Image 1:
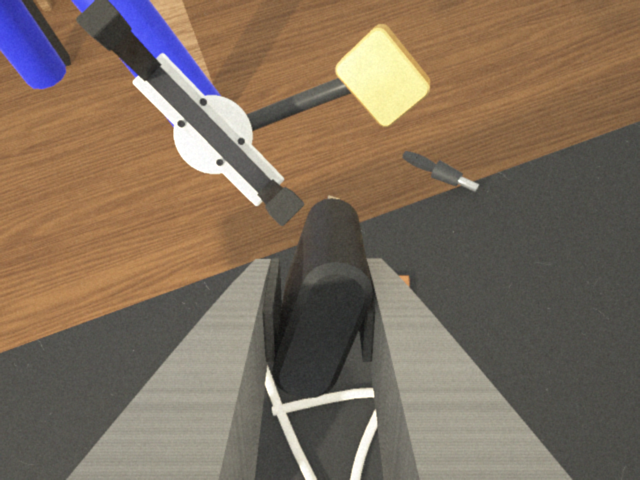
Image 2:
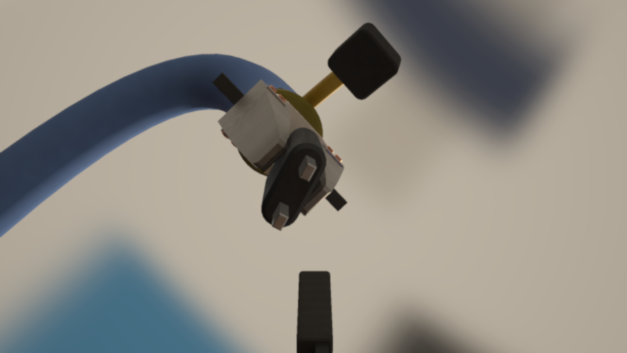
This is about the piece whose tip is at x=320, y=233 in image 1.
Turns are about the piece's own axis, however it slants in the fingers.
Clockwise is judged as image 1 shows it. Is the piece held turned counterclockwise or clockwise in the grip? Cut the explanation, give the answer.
Clockwise

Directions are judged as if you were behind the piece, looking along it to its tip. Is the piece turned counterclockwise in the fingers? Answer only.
No
